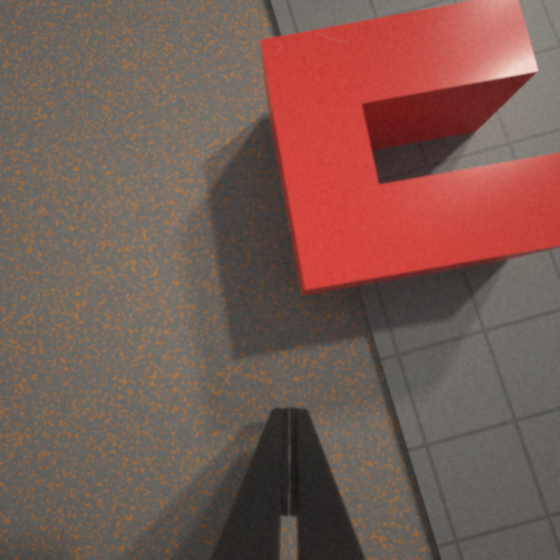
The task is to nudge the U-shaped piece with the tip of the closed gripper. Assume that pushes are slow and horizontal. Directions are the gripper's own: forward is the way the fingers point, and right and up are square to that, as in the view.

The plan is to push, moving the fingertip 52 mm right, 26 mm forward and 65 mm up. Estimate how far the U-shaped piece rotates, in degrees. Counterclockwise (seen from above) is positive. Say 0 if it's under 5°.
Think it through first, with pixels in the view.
The push goes from (289, 413) to (436, 214).
In the view, it goes mostly up.
The center of mass is at (386, 162). Projected to the push's height, it's at (380, 171).
The push's line passes right of the center of mass.
Pushing up, right of the center of mass, turns it counterclockwise.
Answer: 19

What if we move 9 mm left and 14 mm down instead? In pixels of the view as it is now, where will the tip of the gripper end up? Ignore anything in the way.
(264, 447)
